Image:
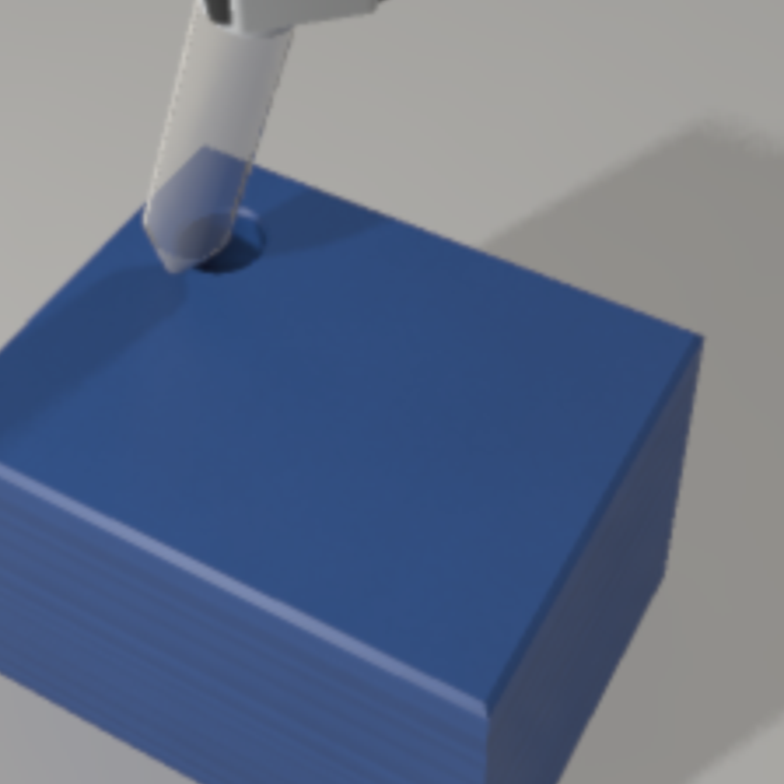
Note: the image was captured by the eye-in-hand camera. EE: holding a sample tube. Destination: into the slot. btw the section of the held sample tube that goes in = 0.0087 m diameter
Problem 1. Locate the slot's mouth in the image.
[221, 239]

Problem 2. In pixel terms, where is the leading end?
[176, 264]

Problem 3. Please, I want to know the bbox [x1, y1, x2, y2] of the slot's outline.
[177, 209, 265, 270]

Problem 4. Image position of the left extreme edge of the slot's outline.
[177, 245]

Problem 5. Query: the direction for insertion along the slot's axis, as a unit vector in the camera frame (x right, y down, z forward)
[0.00, 0.75, 0.67]

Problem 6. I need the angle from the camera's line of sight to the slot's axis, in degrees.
46.0°

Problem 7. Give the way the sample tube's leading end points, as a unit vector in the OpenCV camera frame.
[-0.27, 0.58, 0.77]

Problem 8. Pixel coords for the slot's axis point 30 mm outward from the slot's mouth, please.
[193, 8]

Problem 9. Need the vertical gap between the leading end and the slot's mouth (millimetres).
0.5 mm

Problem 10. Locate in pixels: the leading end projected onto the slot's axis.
[221, 235]

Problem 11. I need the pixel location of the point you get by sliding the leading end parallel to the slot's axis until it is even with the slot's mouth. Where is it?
[176, 268]

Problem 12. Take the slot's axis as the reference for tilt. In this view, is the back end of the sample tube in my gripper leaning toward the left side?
No

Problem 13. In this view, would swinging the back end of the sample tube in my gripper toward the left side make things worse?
No

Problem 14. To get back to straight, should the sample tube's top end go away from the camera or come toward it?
Away

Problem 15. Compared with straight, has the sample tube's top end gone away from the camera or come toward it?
Toward

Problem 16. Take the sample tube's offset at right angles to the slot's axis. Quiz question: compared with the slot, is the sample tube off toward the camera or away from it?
Toward it

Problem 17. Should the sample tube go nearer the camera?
No
